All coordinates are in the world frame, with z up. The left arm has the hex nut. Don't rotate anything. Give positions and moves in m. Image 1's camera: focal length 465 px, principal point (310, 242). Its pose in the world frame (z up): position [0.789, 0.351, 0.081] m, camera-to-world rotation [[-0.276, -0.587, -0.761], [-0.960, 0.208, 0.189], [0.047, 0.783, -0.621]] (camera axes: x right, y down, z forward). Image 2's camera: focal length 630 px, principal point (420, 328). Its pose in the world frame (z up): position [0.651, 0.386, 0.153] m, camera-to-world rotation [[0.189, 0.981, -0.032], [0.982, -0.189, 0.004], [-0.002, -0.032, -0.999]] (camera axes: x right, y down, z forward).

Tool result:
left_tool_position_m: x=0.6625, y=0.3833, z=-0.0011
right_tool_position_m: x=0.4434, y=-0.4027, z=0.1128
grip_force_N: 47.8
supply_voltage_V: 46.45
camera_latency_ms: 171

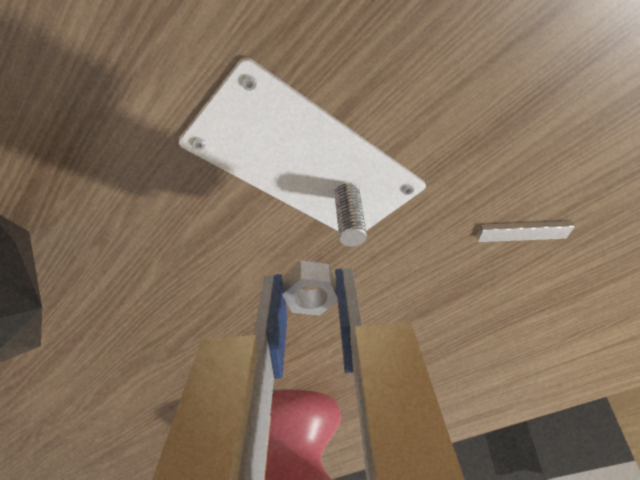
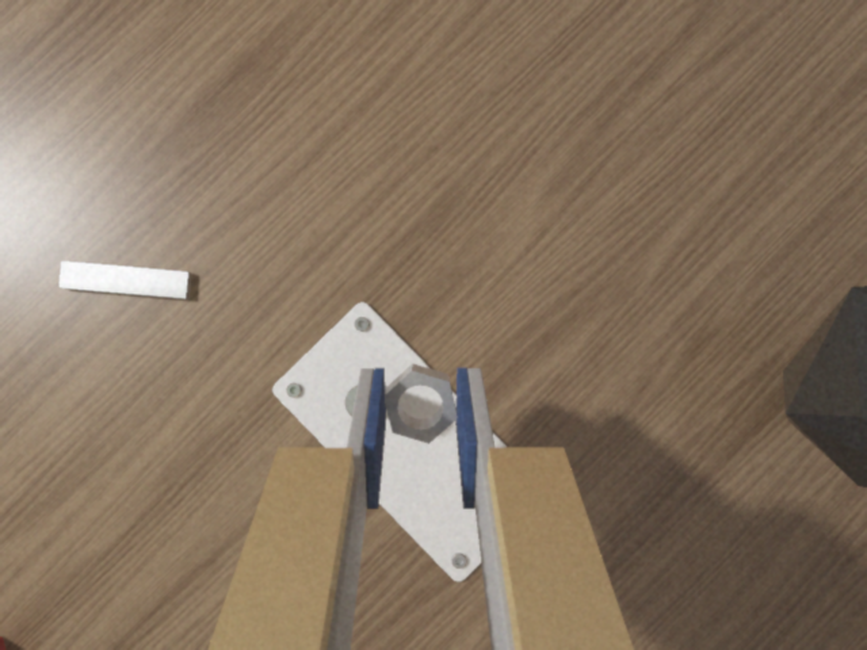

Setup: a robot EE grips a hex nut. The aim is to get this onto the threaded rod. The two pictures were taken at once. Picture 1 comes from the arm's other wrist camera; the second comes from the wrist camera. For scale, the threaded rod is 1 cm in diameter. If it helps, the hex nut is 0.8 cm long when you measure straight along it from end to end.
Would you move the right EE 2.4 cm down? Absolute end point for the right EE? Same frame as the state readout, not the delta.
x=0.4434, y=-0.4027, z=0.0888
